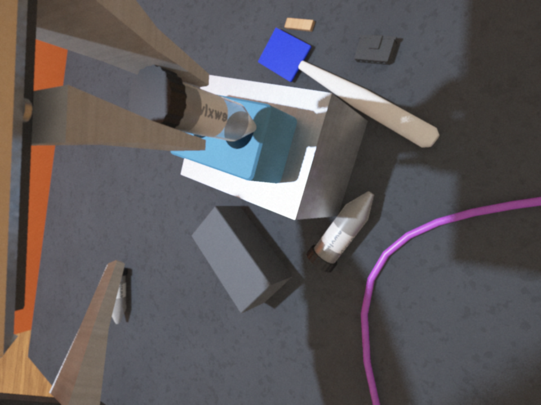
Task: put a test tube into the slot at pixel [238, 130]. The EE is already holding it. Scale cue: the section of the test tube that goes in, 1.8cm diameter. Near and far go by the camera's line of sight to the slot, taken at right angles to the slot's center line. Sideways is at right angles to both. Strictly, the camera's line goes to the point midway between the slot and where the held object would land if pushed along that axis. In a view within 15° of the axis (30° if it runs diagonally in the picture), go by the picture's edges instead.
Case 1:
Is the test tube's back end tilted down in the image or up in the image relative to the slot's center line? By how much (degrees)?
2° down
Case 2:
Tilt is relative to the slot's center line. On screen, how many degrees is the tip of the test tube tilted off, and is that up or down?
2°, up
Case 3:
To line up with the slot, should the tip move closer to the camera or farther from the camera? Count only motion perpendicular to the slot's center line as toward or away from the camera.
Farther
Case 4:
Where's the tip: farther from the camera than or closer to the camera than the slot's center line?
Closer
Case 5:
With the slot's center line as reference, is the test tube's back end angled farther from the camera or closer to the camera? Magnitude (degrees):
1° closer
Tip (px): (252, 127)
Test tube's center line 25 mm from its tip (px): (220, 118)
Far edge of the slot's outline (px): (225, 125)
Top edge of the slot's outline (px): (244, 111)
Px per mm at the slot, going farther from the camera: 1.5
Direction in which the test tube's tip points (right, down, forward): [0.53, -0.04, 0.85]
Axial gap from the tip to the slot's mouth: 0.9 mm
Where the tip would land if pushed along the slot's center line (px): (253, 127)
